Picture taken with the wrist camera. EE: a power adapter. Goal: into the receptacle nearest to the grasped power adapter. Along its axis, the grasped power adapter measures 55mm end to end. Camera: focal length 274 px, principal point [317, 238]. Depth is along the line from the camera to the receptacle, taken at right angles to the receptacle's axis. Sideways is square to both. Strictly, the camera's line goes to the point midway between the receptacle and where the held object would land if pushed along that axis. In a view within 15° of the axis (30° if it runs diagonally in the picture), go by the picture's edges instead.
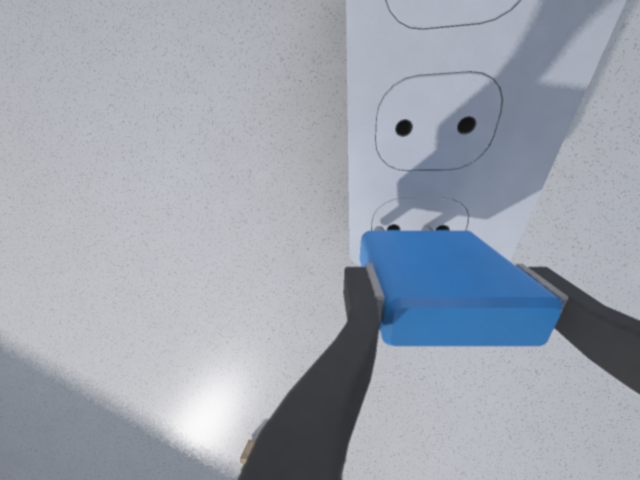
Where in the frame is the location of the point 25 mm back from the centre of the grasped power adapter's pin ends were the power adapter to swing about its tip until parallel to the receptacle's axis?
[409, 273]

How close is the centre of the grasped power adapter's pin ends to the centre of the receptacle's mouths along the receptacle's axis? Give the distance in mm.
1.9 mm

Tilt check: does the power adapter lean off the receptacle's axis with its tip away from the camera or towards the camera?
away

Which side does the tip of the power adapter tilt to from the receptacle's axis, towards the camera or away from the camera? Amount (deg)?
9 degrees away

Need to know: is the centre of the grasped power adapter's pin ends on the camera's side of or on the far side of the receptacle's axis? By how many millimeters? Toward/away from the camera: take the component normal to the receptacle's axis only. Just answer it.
2.7 mm to the camera's side

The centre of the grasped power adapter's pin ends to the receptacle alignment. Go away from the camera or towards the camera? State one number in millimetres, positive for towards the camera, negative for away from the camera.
-2.7

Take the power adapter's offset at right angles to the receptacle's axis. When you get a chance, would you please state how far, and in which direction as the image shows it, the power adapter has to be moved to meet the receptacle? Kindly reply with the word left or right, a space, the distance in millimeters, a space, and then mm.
right 5.8 mm

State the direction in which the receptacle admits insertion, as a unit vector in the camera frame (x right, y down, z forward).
[0.15, -0.60, 0.79]

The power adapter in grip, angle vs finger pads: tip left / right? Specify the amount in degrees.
0 degrees

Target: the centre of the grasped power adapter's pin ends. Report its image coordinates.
[402, 230]

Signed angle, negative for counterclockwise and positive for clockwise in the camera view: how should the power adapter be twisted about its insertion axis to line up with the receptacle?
-4°

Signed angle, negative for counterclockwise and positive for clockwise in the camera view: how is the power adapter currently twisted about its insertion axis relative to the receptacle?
4°

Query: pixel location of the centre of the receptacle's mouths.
[417, 230]

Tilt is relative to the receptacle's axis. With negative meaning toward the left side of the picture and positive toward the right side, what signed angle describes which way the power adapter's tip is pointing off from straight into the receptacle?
-12°

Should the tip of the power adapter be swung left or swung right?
It should be swung right.

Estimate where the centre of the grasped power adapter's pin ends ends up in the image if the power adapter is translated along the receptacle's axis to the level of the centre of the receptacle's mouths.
[401, 227]

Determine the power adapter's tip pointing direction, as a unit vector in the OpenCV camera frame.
[0.00, -0.41, 0.91]

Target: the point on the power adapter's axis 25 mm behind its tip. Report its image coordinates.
[424, 260]
